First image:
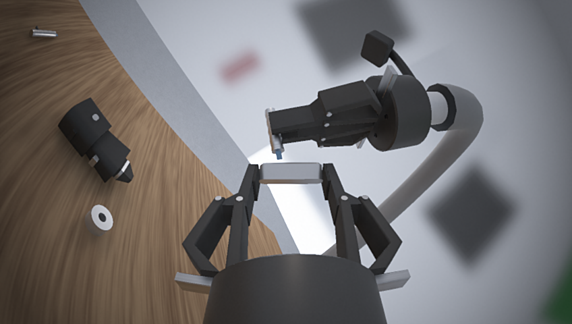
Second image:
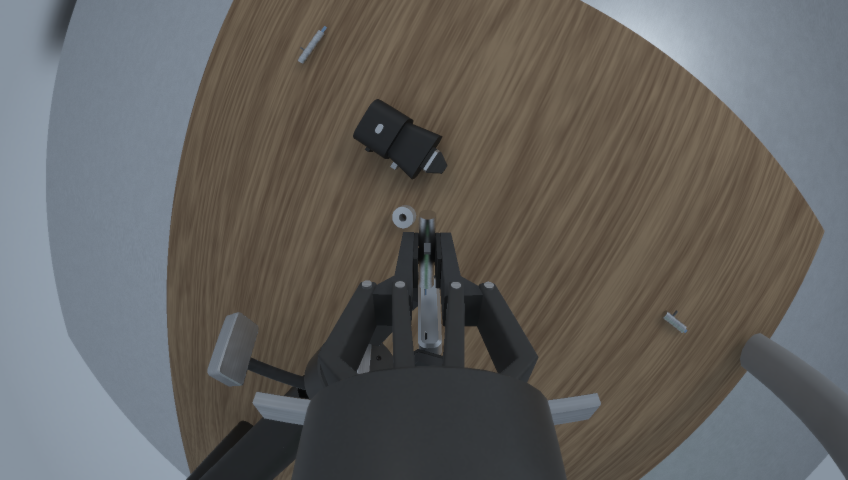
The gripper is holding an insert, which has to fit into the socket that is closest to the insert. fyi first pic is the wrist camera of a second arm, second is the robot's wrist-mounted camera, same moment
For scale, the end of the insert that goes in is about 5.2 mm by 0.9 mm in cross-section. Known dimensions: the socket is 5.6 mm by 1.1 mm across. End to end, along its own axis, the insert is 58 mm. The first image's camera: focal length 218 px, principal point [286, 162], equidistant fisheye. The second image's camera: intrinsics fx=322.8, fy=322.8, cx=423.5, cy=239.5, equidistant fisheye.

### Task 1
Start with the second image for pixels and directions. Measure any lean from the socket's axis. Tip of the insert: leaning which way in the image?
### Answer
Left

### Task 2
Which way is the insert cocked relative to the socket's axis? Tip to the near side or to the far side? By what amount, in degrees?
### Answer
Near side, 10.5 degrees

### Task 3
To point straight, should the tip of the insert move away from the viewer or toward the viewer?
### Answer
away

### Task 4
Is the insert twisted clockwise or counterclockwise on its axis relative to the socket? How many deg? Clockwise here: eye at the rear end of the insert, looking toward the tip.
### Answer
Hard to tell from this view: probably between 26.0 degrees clockwise and 12.0 degrees counterclockwise. A closer look or another angle would help.

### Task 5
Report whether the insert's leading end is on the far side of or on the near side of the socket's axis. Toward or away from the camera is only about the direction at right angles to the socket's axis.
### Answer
Near side
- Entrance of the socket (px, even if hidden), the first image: [275, 163]
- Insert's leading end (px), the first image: [279, 159]
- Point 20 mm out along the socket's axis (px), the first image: [275, 143]
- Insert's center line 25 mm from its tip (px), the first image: [275, 136]
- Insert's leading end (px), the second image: [425, 292]
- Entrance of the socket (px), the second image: [425, 291]
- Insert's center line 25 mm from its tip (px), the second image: [426, 262]
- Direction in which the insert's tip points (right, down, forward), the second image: [-0.01, 0.84, 0.54]
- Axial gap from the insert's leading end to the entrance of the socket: 4.2 mm
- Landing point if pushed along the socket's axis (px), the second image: [426, 296]
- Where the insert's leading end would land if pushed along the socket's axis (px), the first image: [279, 163]
